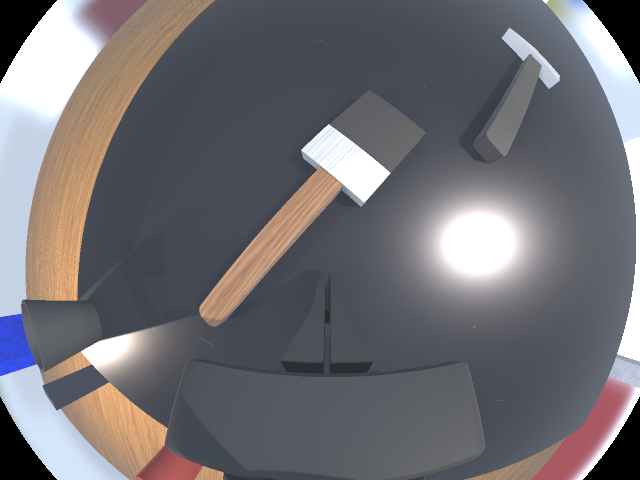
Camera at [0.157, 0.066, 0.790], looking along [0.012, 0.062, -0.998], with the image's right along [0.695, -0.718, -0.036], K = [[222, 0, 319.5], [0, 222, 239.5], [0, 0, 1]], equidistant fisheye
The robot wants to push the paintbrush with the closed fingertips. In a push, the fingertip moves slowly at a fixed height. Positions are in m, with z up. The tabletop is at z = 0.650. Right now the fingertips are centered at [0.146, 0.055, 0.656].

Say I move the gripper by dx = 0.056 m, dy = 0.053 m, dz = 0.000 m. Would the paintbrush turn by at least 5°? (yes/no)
no

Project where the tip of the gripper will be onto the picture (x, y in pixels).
[329, 156]

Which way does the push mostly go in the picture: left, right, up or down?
up

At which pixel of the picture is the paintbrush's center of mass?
[327, 182]
